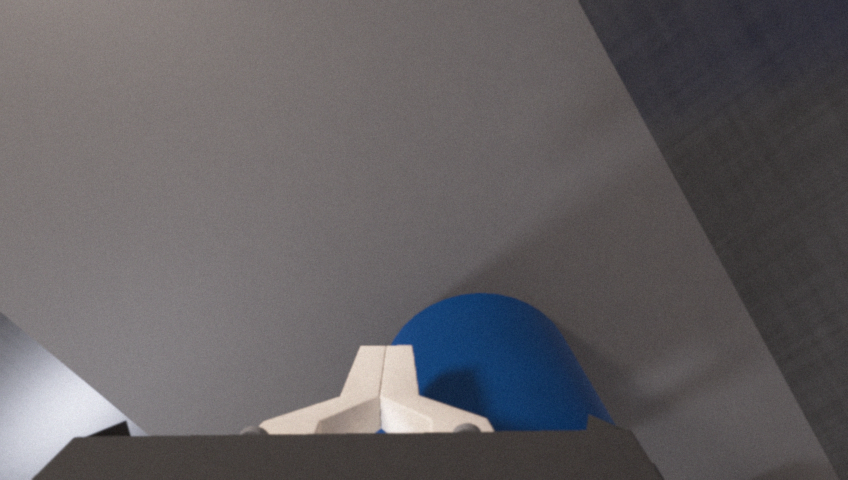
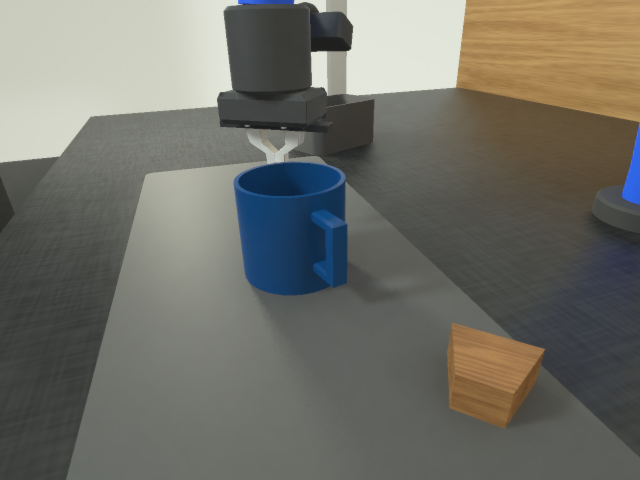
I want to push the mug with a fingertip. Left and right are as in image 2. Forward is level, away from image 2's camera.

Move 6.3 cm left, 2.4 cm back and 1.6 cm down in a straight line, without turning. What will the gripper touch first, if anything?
Nothing
